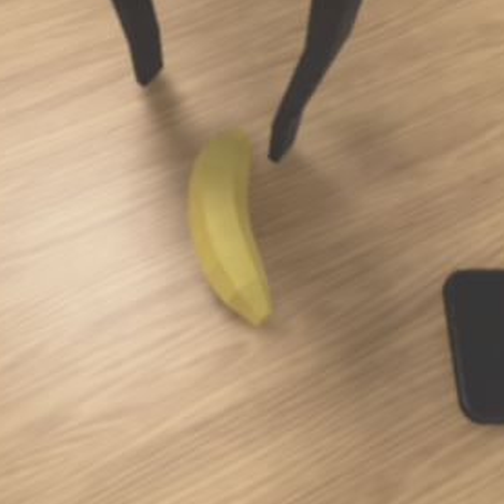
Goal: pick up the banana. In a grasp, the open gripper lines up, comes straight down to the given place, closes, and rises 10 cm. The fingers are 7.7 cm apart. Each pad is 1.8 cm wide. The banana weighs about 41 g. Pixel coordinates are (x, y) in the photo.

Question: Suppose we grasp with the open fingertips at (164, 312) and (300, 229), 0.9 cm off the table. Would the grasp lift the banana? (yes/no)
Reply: yes
